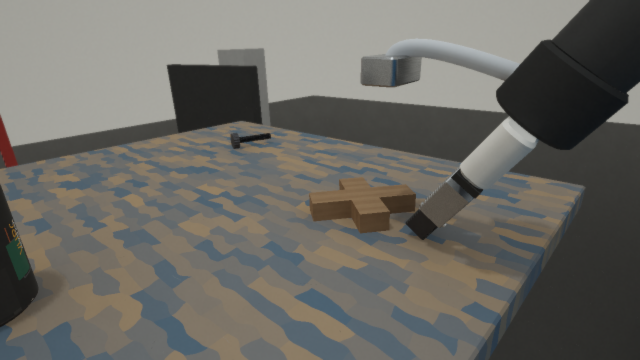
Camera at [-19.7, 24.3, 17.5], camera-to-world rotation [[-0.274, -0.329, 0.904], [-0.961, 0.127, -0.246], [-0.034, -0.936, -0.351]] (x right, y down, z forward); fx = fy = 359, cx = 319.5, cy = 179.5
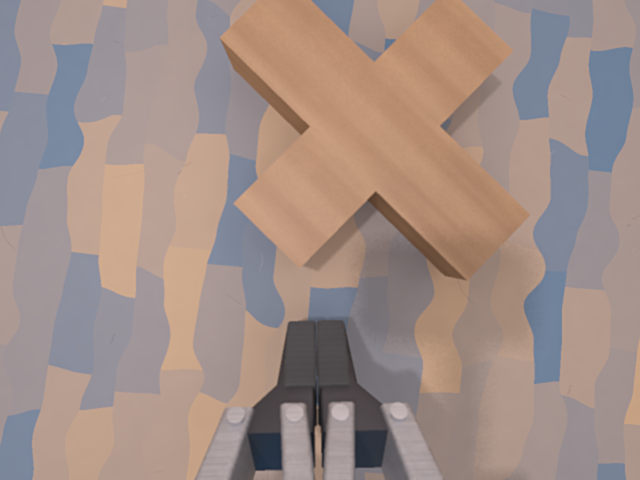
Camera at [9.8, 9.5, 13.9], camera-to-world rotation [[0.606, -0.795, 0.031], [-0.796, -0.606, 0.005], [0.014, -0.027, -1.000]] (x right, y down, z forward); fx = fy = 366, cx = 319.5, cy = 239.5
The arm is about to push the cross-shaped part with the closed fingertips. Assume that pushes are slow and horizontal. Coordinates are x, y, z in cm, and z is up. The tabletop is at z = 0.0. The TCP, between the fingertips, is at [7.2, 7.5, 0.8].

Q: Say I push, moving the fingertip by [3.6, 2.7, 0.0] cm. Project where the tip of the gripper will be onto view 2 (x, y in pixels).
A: [316, 214]

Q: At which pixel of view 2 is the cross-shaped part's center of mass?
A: [370, 136]

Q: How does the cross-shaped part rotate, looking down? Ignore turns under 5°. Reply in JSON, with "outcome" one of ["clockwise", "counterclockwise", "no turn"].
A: {"outcome": "clockwise"}

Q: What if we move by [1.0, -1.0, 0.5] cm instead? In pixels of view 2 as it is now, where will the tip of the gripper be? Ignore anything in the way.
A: [355, 340]
